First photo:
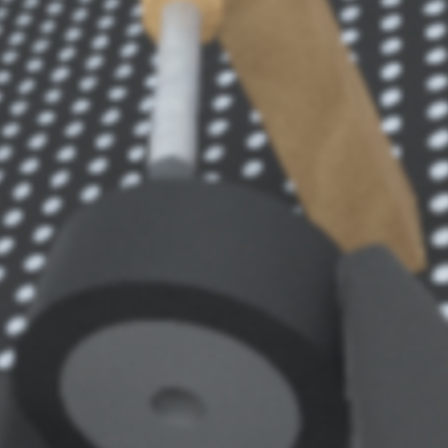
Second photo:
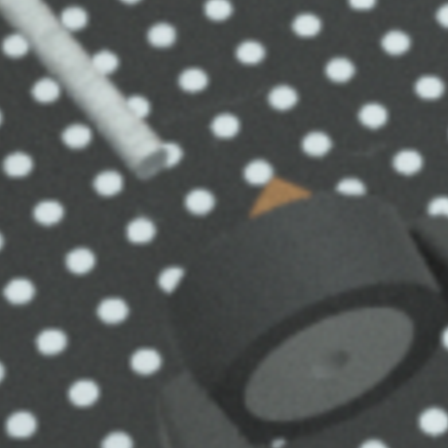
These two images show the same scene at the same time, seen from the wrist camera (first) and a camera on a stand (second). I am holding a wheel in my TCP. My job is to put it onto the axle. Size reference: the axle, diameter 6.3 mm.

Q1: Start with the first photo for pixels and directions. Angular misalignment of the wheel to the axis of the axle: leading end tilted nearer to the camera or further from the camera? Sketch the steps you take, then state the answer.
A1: Leading end at [207, 297]
10 mm back along its center line: [192, 356]
If it were straight, that would be at [206, 351]
The difference has a component of 7.0 px further from the camera
At about 6.31 px/mm, that's 7.0 / 6.31 = 1.1 mm
Its rear end leans asin(1.1 / 10) = 6° that way, so its leading end points nearer to the camera
=> Nearer

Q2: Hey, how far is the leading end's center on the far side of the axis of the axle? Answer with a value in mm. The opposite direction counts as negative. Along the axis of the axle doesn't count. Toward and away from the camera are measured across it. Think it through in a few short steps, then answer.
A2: The first photo: leading end at [207, 297], axle at [170, 174]
The second photo: leading end at [281, 272], axle at [152, 163]
Let g be the gap along the axis, d the offset away from the first photo's camera, and s the offset to the right in the first photo
s ≈ 5.6 mm
In the first photo it looks 15.0 mm out along the axis: 0.56 g + 0.83 d - 0.02 s = 15.0
In the second photo it looks 25.5 mm out along the axis: 0.86 g + 0.36 d + 0.36 s = 25.5
Solving: g = 27.4 mm, d = -0.3 mm
=> -0.3

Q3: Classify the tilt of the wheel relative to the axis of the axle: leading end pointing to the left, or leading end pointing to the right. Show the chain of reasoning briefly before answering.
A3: Leading end at [207, 297]
10 mm back along its center line: [192, 356]
If it were straight, that would be at [206, 351]
The difference has a component of 13.6 px to the left
At about 8.4 px/mm, that's 13.6 / 8.4 = 1.6 mm
Its rear end leans asin(1.6 / 10) = 9° that way, so its leading end points to the right
=> Right
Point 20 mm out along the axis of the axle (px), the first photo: [164, 261]
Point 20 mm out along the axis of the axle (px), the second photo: [225, 249]
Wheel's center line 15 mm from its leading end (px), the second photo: [321, 349]
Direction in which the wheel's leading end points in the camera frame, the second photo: [-0.43, -0.78, 0.45]
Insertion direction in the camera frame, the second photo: [-0.60, -0.68, 0.42]
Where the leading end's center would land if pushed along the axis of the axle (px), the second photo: [181, 155]
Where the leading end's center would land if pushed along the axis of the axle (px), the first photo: [211, 172]

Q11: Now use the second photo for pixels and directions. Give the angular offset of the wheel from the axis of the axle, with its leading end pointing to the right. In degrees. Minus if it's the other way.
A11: 11

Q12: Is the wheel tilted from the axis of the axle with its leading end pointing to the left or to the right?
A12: Right
